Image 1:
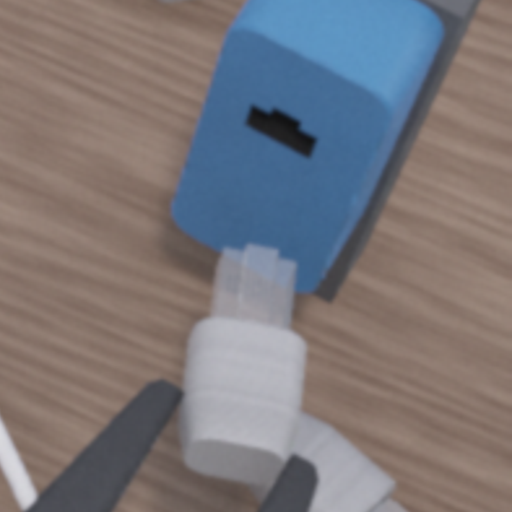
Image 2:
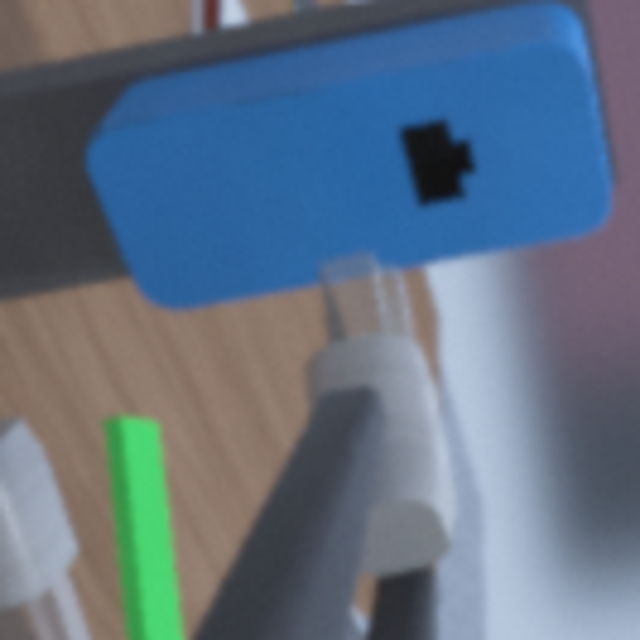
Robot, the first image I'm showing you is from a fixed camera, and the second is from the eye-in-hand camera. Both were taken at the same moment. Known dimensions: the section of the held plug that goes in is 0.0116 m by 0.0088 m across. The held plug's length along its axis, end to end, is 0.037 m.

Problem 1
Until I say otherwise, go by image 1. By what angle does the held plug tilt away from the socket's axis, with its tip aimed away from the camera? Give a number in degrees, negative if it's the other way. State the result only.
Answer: 8
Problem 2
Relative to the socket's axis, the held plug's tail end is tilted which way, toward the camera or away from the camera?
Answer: toward
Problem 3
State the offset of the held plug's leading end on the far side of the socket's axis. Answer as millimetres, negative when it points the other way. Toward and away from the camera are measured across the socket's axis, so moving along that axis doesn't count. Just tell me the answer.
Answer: 9.9
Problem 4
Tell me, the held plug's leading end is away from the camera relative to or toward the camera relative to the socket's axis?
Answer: away
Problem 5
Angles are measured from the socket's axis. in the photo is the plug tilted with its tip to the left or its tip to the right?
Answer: left
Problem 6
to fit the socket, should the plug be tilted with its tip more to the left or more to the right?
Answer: right
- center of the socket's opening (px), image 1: (280, 131)
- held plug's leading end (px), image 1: (256, 264)
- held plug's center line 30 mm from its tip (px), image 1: (238, 424)
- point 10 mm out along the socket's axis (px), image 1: (251, 177)
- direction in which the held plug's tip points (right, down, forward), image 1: [0.22, -0.79, 0.57]
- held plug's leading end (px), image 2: (357, 285)
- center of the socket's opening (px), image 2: (432, 163)
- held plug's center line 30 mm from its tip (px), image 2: (386, 487)
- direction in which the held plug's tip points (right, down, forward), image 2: [-0.19, -0.76, 0.62]
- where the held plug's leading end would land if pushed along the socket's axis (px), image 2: (368, 223)
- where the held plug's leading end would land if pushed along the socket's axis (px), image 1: (306, 184)
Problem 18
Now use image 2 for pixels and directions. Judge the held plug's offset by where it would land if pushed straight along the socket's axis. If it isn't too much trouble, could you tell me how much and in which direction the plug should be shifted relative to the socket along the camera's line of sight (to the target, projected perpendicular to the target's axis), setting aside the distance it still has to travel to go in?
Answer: 10.3 mm toward the camera
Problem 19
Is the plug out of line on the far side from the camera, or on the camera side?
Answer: On the far side from the camera, 10.3 mm.
